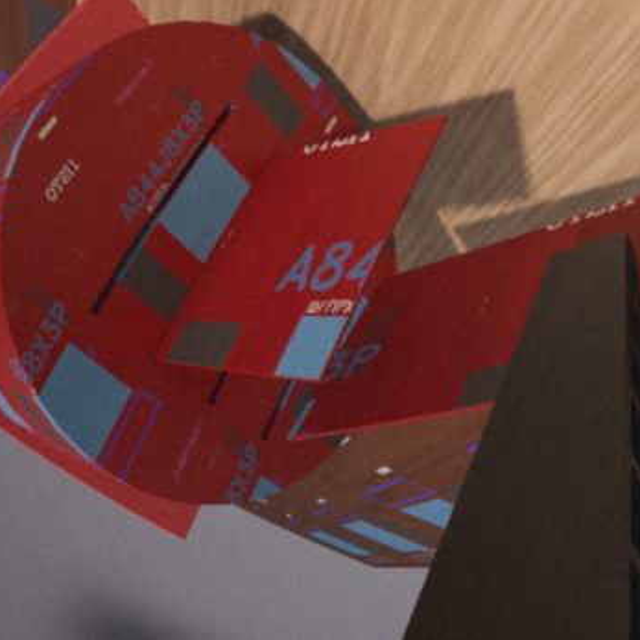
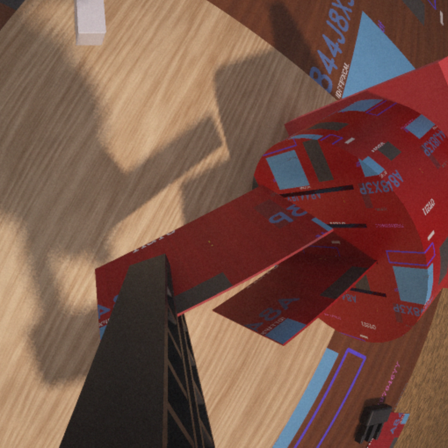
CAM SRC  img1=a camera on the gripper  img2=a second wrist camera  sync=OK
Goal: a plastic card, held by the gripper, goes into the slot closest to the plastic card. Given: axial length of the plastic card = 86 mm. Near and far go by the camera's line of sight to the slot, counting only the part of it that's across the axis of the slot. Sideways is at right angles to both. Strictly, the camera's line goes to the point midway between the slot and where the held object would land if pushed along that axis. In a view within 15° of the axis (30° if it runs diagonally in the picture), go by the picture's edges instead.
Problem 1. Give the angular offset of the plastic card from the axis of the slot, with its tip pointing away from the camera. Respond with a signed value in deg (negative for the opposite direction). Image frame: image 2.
-14
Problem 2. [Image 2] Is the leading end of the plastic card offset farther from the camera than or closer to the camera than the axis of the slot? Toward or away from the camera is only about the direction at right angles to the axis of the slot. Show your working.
Image 2: tip at [293, 203], slot at [306, 192]
Image 1: tip at [339, 351], slot at [312, 335]
Let g be the gap along the axis, d the offset away from image 2's camera, and s the offset downward in image 2
s ≈ 0.8 mm
In image 2 it looks 6.6 mm out along the axis: 0.79 g + 0.61 d = 6.6
In image 1 it looks 3.4 mm across the axis (down is positive): -0.97 d - 0.25 s = 3.4
Solving: g = 11.2 mm, d = -3.7 mm
=> Closer
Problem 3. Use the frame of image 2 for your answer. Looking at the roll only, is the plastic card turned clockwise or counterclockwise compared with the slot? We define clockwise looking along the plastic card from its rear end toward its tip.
Clockwise
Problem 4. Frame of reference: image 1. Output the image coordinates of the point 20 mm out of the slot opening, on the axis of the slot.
[372, 336]
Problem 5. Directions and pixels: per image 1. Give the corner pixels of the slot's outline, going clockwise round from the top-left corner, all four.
[356, 239], [360, 244], [267, 440], [261, 436]
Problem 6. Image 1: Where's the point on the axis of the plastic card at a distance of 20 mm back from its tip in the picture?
[412, 333]
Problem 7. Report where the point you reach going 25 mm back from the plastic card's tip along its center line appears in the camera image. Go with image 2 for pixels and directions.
[239, 233]
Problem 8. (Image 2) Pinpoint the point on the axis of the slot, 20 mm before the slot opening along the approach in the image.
[273, 215]
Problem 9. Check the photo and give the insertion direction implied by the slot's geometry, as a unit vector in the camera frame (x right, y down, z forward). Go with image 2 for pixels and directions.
[0.86, -0.45, 0.24]
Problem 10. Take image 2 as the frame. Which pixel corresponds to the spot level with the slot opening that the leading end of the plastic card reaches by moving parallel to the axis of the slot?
[311, 191]
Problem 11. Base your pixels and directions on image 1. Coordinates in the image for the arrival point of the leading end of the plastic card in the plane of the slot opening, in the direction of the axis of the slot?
[307, 349]
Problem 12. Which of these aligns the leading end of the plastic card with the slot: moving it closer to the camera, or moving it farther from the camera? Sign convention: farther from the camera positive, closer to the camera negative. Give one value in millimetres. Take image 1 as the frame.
1.6
